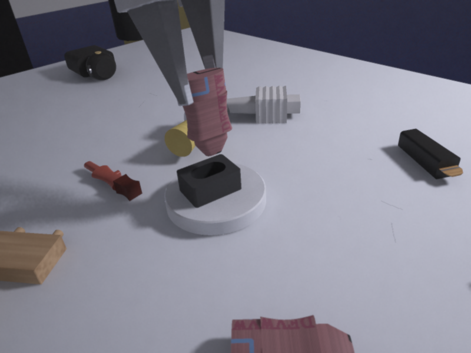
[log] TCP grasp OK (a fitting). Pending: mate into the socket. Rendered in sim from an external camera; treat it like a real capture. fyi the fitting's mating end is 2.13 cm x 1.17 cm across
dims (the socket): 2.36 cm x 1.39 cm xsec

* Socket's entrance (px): (208, 170)
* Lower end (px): (213, 152)
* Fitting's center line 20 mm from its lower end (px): (208, 123)
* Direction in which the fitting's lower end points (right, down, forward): [0.12, 0.85, 0.50]

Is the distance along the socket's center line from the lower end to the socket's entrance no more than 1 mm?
No
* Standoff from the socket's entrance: 10.9 mm
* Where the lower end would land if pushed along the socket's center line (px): (214, 167)

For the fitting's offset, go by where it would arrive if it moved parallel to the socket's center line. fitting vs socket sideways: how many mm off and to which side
4.4 mm, right

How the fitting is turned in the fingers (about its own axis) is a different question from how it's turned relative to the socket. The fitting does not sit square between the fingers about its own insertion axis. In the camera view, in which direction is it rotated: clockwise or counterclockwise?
Clockwise

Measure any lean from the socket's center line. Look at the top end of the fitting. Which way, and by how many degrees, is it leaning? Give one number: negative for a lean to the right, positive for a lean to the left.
+3°

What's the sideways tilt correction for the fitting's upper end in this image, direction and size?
Right, 3°

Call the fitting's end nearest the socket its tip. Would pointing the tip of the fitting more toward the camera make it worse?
Yes

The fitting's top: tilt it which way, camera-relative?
Toward the camera.

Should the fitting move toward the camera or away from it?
toward

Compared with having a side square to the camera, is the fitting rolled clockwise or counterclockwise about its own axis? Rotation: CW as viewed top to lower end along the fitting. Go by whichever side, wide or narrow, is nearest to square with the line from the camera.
Counterclockwise
